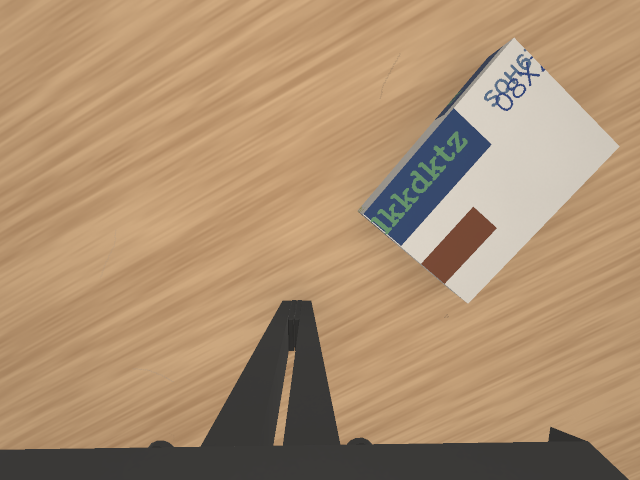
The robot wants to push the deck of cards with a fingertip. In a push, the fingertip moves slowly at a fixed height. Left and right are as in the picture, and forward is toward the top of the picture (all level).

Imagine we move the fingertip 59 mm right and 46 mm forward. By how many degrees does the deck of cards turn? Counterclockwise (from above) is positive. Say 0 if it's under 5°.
0

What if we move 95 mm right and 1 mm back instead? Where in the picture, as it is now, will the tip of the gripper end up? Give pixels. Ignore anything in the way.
(489, 315)

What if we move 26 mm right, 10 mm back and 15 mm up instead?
(354, 348)

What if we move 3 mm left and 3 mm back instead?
(292, 319)
